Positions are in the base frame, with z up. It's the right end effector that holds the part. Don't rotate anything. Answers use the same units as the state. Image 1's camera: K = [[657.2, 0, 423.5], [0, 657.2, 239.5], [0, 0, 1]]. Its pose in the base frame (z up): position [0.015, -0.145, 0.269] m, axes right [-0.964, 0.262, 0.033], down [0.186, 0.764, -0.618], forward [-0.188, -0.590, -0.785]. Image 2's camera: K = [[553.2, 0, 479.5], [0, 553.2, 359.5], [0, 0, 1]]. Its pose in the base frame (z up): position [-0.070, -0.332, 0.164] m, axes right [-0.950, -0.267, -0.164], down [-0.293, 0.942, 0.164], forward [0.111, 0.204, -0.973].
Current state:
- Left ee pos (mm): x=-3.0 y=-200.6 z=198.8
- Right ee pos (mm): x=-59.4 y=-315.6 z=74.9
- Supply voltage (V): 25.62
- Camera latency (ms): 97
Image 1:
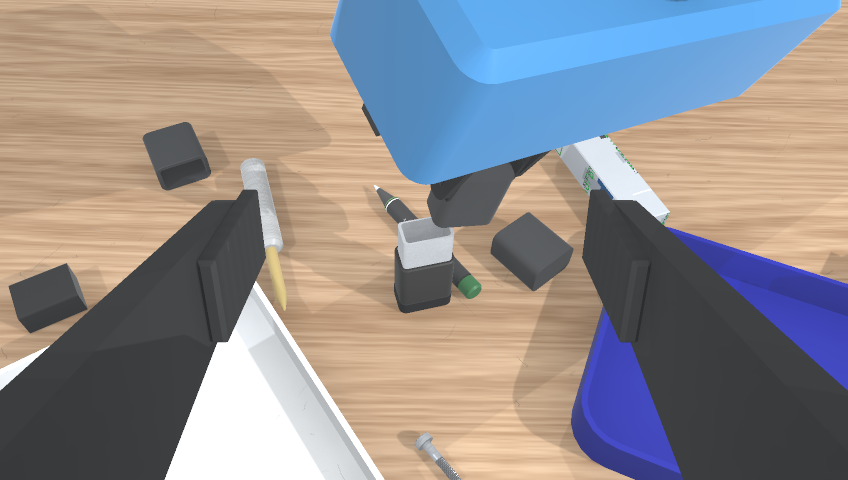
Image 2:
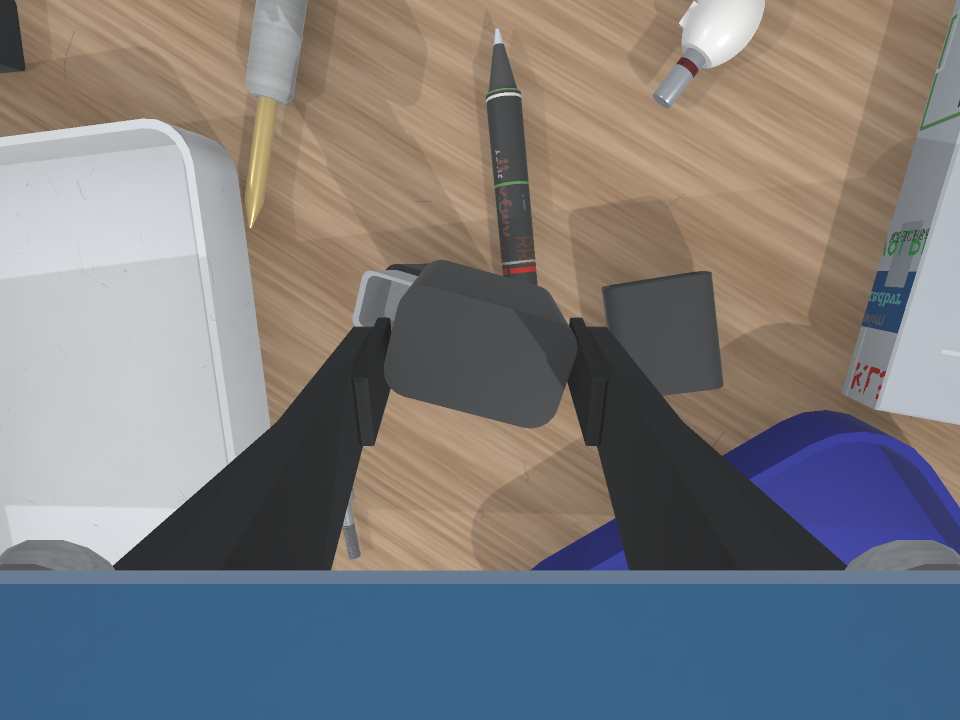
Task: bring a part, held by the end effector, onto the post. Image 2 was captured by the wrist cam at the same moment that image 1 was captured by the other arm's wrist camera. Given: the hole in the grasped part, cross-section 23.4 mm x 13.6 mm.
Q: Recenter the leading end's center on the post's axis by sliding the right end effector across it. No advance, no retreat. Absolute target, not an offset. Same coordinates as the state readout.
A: x=-43.5 y=-311.2 z=74.9
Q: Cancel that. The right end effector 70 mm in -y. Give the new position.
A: x=-59.4 y=-385.6 z=74.9
